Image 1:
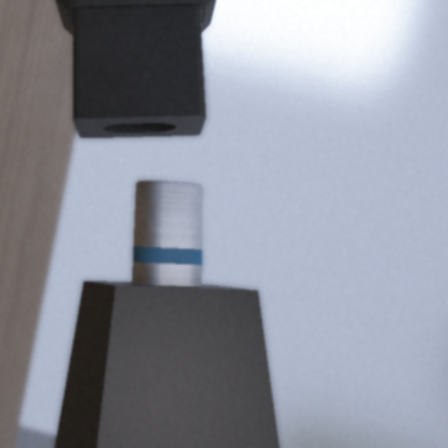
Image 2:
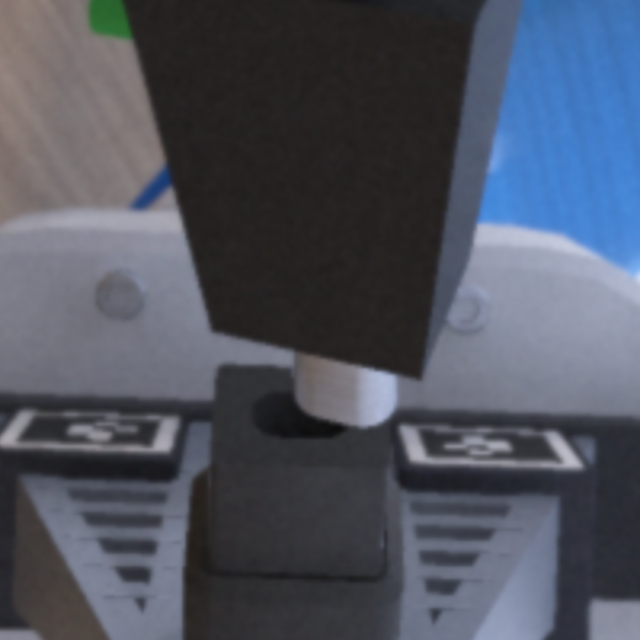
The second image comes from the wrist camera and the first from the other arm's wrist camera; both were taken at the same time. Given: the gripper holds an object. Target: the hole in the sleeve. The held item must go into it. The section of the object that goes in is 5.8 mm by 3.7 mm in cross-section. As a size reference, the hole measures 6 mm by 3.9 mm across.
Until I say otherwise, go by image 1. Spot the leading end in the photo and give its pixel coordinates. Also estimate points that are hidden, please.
(169, 182)

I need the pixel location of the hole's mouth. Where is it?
(139, 128)

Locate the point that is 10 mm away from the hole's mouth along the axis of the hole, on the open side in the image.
(143, 256)

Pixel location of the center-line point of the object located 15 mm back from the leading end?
(164, 379)

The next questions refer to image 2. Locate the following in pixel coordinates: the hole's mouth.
(301, 414)

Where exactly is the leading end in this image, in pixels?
(345, 399)

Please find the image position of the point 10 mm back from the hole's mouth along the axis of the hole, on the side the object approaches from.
(308, 284)

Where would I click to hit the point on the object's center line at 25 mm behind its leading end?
(340, 34)

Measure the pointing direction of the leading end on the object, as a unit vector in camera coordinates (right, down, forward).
[0.02, 0.81, 0.59]

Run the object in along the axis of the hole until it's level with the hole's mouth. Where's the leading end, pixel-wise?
(341, 451)

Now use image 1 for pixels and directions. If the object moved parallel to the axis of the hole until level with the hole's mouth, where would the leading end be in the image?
(167, 134)

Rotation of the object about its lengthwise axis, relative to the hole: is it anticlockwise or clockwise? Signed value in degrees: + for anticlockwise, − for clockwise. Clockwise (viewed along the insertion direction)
-18.4

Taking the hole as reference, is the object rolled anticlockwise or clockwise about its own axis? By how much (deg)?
Clockwise, 18.4°

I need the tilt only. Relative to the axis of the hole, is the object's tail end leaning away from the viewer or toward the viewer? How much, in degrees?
Away, 2.6°

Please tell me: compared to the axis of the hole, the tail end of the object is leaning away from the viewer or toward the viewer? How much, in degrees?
Away, 2.6°

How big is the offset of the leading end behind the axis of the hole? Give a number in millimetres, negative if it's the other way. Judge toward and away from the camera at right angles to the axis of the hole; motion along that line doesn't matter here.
2.9

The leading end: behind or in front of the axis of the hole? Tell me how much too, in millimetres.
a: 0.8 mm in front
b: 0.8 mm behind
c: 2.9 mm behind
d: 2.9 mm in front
c

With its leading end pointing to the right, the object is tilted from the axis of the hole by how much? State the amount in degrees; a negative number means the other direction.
3.6

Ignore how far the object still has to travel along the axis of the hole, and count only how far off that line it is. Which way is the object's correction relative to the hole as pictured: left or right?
Left

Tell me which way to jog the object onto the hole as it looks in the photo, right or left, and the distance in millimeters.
Left, 2.3 millimeters
